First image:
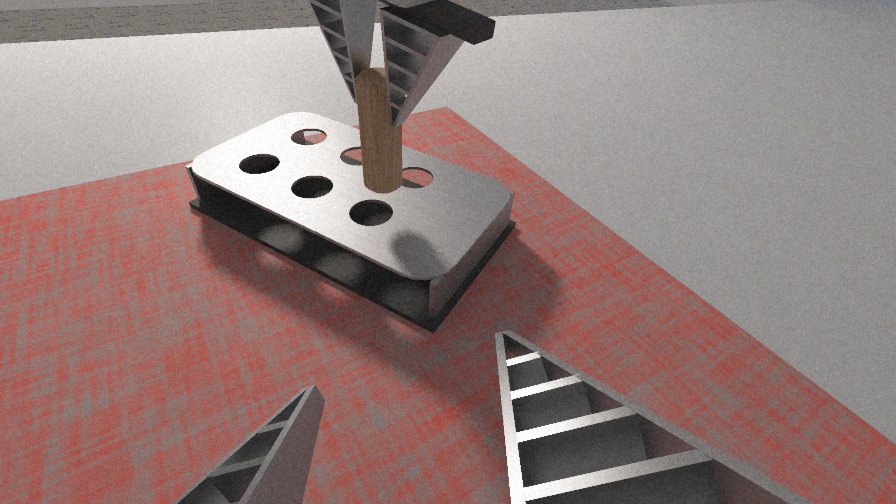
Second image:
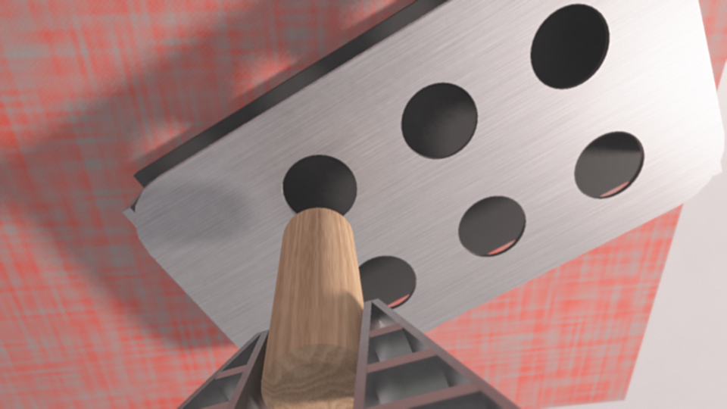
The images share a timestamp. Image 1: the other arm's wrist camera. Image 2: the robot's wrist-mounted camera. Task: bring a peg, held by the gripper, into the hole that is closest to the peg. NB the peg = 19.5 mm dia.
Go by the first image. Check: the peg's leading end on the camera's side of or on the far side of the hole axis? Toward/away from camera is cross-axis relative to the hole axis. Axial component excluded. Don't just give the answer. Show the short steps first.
The first image: tip at (383, 184), hole at (371, 212)
The second image: tip at (318, 236), hole at (319, 190)
Let g be the gap along the axis, d the offset away from the first image's camera, and s the offset to the right in the first image
s ≈ 7.1 mm
In the first image it looks 13.6 mm out along the axis: 0.79 g + 0.61 d - 0.01 s = 13.6
In the second image it looks -0.5 mm across the axis (right is positive): 0.94 d - 0.34 s = -0.5
Solving: g = 15.7 mm, d = 2.0 mm
So: Far side
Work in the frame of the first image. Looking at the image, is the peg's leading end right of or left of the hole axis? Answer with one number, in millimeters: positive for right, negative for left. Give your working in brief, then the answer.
Tip at (383, 184), hole at (371, 212)
Gap along the axis ≈ 15.7 mm
Pushed straight in, it lands at (384, 209)
Its miss has a component of 13.4 px right
Scale that way ≈ 1.9 px/mm
Offset = 13.4 / 1.9 = 7.1 mm
So: 7.1
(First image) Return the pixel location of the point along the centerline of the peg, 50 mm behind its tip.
(378, 88)
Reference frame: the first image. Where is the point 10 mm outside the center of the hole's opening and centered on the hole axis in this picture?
(370, 196)
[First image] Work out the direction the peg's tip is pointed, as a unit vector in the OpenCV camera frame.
[-0.06, 0.73, 0.68]
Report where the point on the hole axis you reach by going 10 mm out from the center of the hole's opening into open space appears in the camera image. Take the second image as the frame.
(320, 204)
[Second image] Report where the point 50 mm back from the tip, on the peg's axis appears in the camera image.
(318, 370)
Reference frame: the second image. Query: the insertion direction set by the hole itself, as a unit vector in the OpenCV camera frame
[-0.09, -0.42, 0.90]
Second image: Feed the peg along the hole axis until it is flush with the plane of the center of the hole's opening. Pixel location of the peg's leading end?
(318, 211)
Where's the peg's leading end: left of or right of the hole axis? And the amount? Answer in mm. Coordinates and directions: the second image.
Left, 0.5 mm
